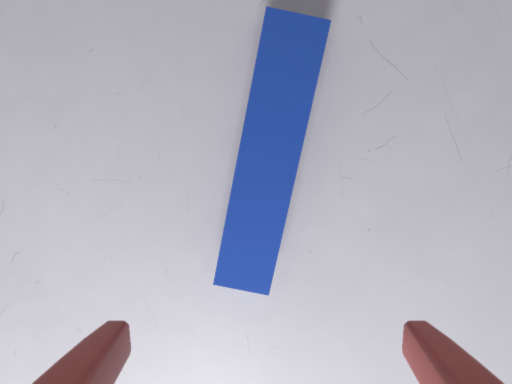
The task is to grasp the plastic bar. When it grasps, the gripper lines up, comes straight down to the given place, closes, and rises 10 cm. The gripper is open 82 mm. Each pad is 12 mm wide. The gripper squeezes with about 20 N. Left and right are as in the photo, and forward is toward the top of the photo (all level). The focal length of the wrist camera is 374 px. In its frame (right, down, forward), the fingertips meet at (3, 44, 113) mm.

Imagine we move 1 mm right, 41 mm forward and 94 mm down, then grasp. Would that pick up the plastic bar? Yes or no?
Yes
